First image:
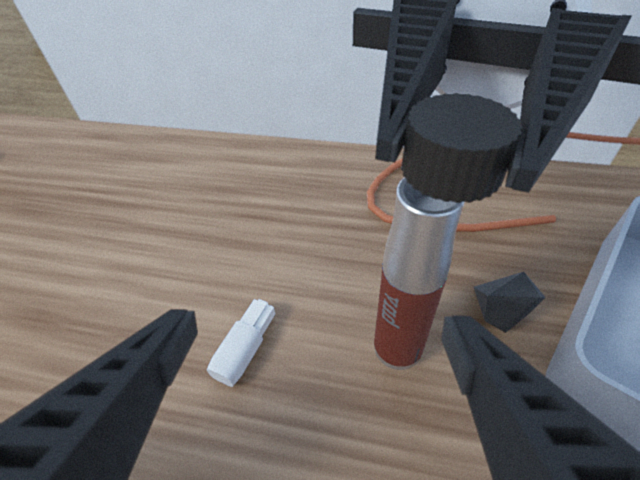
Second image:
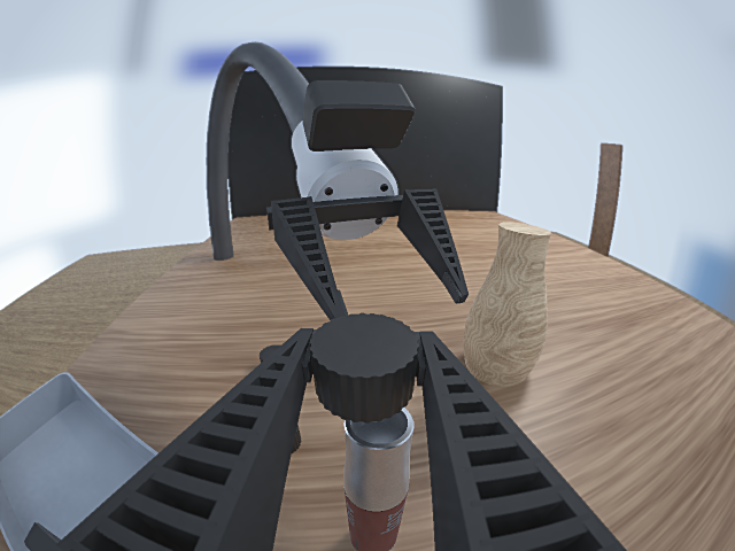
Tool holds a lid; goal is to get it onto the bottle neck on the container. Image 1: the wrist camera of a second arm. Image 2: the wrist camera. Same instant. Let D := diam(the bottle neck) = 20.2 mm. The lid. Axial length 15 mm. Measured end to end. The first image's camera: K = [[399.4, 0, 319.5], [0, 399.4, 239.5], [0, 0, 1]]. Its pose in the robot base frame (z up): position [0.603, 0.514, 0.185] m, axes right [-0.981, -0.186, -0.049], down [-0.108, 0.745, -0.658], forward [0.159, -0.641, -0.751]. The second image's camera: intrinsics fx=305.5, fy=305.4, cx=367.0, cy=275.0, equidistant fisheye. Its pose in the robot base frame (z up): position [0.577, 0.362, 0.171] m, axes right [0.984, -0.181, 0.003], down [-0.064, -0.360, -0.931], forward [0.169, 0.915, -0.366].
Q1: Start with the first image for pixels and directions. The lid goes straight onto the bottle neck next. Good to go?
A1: Not yet. Tilt the lid's tail end 2 degrees towards the camera, pivoting on its bottom. Shift the lid 4.1 mm left and 3.5 mm away from the camera. Then push it straight on.
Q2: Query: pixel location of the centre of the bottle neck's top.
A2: (431, 191)
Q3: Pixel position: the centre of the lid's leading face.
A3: (451, 170)
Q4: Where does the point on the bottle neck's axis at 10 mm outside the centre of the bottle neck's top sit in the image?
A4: (436, 164)
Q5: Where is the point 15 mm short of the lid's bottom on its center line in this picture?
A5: (463, 120)
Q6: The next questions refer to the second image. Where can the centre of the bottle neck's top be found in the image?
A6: (379, 421)
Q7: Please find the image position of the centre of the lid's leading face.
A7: (364, 385)
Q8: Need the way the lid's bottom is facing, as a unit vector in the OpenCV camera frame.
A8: [0.00, 0.92, 0.40]
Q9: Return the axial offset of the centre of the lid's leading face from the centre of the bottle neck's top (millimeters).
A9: 11.6 mm
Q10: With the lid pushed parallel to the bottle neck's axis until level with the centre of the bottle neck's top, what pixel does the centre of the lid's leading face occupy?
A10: (364, 413)
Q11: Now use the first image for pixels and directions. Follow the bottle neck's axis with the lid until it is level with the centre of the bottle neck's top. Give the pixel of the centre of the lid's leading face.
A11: (443, 201)
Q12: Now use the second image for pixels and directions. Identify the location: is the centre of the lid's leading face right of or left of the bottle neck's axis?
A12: left
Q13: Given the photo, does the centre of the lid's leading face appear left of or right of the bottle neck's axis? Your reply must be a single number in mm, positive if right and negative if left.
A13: -4.3
